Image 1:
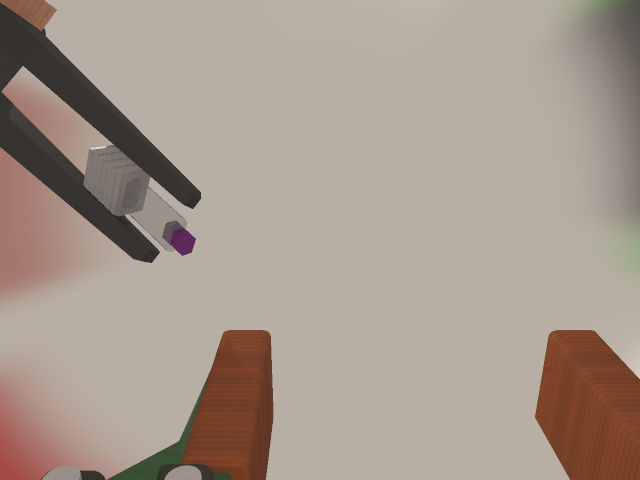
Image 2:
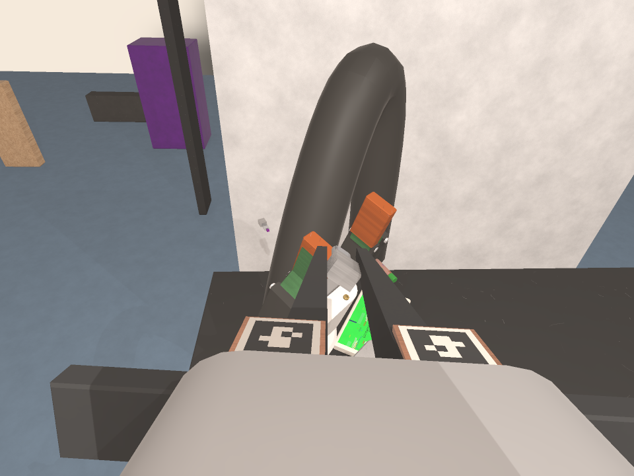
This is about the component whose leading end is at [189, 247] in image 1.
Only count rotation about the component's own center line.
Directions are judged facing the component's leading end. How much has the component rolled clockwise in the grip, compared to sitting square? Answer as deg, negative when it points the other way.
-32
